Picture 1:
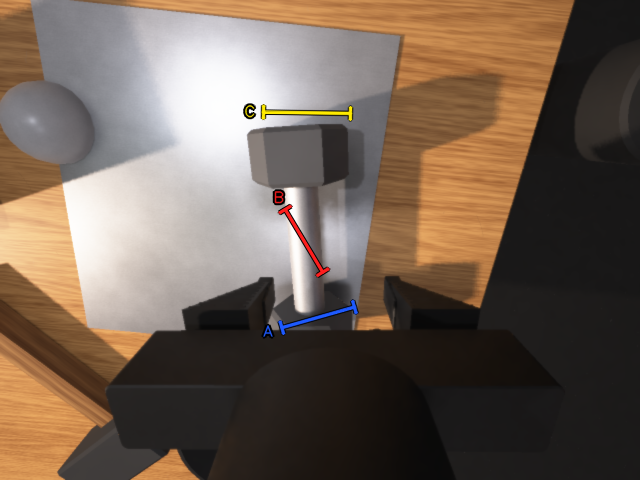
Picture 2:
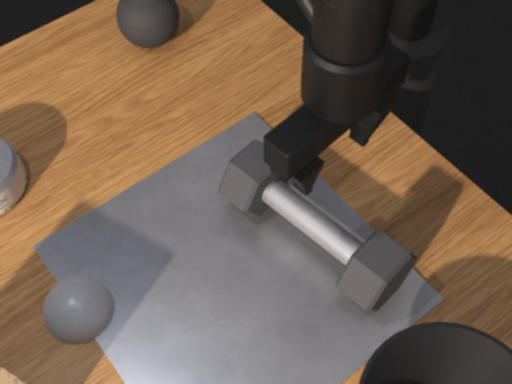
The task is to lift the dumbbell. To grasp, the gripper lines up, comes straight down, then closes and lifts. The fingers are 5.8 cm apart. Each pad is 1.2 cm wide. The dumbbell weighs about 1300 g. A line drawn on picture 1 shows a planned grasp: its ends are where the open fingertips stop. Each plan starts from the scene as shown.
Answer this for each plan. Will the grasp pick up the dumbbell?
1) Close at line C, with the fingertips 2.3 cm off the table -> No.
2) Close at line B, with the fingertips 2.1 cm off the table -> No.
